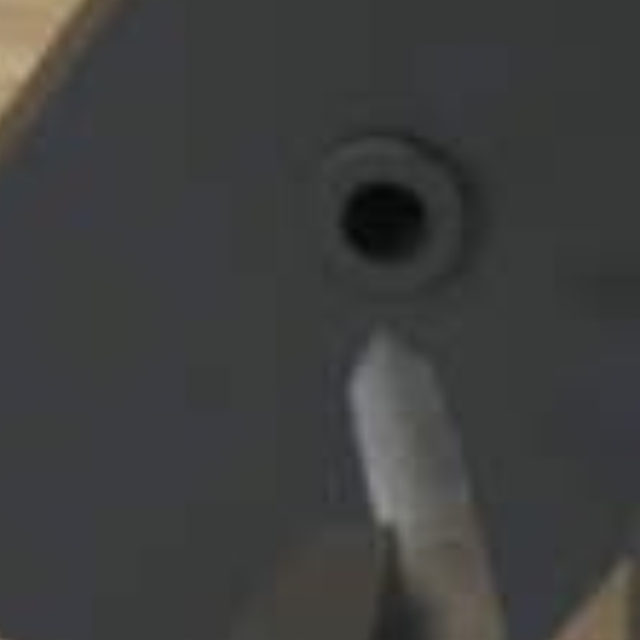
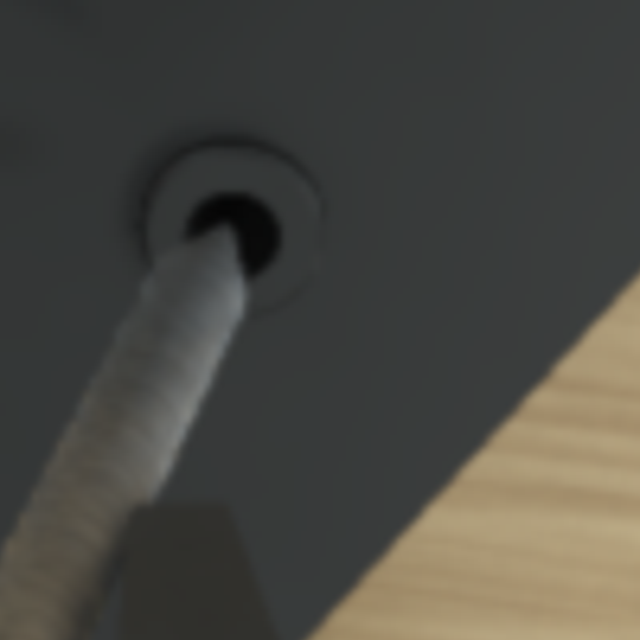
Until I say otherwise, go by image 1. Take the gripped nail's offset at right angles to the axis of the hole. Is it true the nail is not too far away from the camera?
No

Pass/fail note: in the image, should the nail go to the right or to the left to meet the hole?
To the left

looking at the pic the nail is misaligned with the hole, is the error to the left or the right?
to the right

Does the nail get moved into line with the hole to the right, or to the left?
left

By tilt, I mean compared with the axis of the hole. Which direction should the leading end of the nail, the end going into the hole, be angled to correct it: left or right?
right

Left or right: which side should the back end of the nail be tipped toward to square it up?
Left
